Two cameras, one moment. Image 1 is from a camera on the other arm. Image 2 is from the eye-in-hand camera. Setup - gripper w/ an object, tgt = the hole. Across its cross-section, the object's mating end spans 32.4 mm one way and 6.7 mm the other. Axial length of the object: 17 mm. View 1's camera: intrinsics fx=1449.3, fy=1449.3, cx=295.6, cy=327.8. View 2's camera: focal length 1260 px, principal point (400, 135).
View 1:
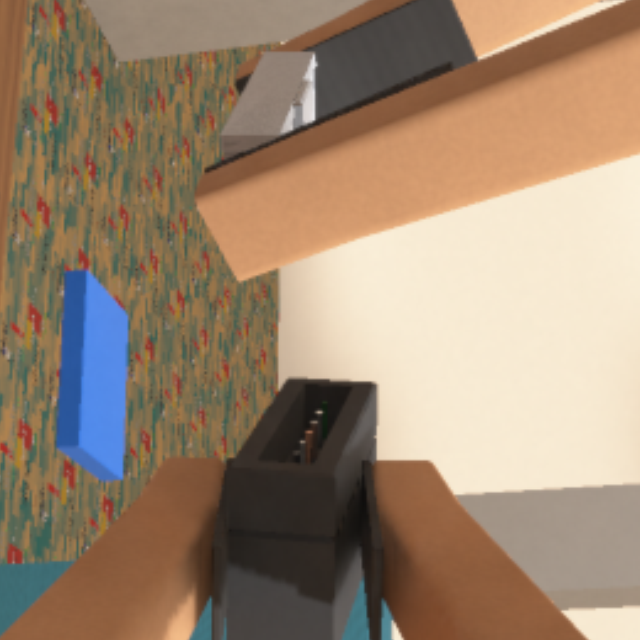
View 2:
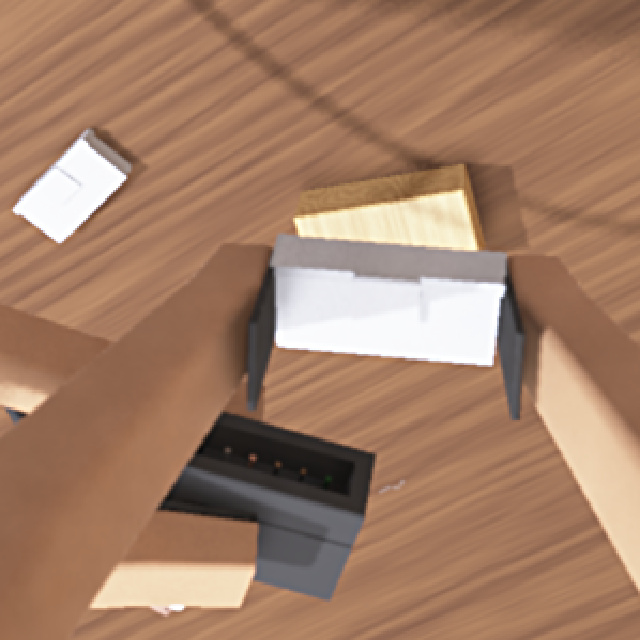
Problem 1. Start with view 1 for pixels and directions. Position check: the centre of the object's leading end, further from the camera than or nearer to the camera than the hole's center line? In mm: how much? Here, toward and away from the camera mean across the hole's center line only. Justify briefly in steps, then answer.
View 1: leading end at (277, 208), hole at (308, 420)
View 2: leading end at (386, 340), hole at (254, 451)
Let g be the gap along the axis, d the offset away from view 1's camera, and s the offset to the right in view 1
s ≈ -4.3 mm
In view 1 it looks 28.7 mm out along the axis: 0.95 g + 0.31 d = 28.7
In view 2 it looks 14.0 mm across the axis (right is positive): 0.98 d + 0.21 s = 14.0
Solving: g = 25.2 mm, d = 15.2 mm
So: Further, 15.2 mm
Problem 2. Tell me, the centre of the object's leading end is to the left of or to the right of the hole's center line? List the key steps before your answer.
Leading end at (277, 208), hole at (308, 420)
Gap along the axis ≈ 25.2 mm
Pushed straight in, it lands at (276, 386)
Its miss has a component of 31.9 px to the left
Scale that way ≈ 7.43 px/mm
Offset = 31.9 / 7.43 = 4.3 mm
So: Left
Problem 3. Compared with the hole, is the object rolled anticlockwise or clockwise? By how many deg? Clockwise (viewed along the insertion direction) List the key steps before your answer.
Across its leading end, its midline runs from (252, 207) to (301, 208)
Matched to the hole, that would run from (253, 207) to (301, 208)
So it's rolled about 2° anticlockwise
So: Anticlockwise, 2°
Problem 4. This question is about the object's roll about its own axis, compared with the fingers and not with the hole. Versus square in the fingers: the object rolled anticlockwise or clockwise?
Clockwise
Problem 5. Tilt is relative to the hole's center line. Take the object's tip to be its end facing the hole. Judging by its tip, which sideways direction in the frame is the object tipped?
Right
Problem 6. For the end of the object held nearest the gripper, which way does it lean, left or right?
left
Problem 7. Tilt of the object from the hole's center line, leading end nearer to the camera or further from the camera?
Further
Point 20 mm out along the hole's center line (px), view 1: (309, 269)
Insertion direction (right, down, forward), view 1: [-0.01, 0.97, 0.25]
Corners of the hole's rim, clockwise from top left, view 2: (161, 407), (356, 462), (349, 496), (149, 440)
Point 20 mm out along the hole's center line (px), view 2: (280, 370)
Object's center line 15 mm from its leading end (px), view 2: (389, 267)
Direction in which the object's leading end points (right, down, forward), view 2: [-0.03, 0.81, 0.59]
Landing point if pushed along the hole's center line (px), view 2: (347, 441)
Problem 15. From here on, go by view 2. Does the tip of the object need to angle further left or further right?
Further left
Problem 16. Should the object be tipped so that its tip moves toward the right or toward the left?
Its tip should move toward the left.
